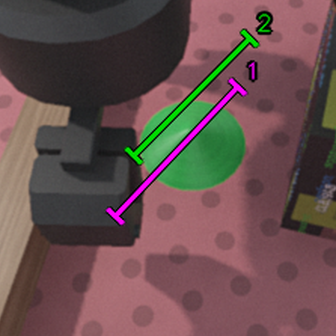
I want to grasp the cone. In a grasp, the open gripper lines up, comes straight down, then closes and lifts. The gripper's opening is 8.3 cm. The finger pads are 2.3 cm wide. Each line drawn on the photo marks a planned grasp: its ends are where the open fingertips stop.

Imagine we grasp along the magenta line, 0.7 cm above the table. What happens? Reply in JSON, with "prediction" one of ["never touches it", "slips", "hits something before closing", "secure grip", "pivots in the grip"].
{"prediction": "slips"}
